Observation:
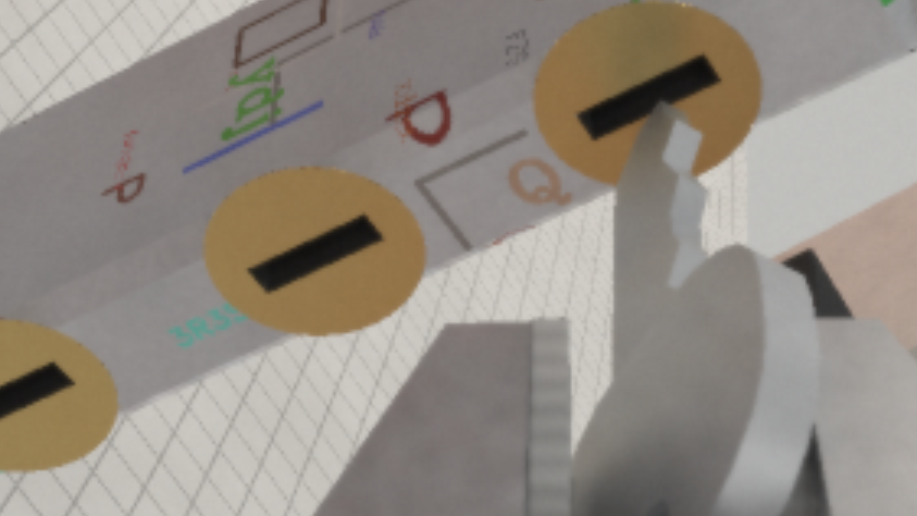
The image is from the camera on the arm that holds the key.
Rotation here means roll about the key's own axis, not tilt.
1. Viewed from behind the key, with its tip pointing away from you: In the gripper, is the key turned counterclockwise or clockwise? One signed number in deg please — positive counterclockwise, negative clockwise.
-30
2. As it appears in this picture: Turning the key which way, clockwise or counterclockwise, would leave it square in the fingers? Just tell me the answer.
Counterclockwise
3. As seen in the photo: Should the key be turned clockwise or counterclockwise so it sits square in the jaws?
Counterclockwise
